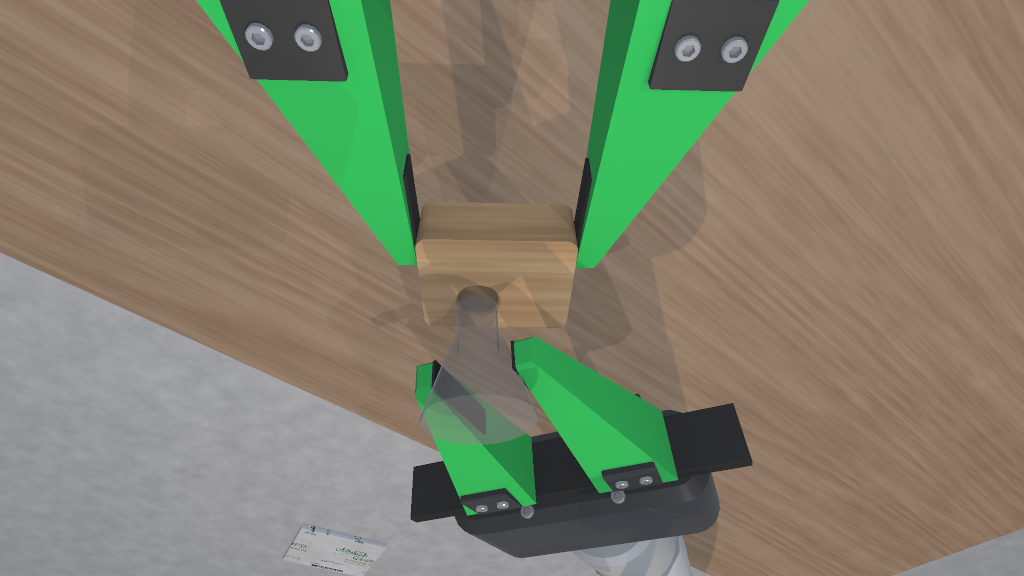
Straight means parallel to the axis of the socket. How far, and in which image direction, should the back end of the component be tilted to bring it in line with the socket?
3° to the left

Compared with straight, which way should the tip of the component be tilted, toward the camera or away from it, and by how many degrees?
Away from the camera, 6°

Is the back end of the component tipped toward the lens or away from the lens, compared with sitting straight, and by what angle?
Away from the lens, 6°

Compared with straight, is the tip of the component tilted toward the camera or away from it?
The tip is tilted 6° toward the camera.
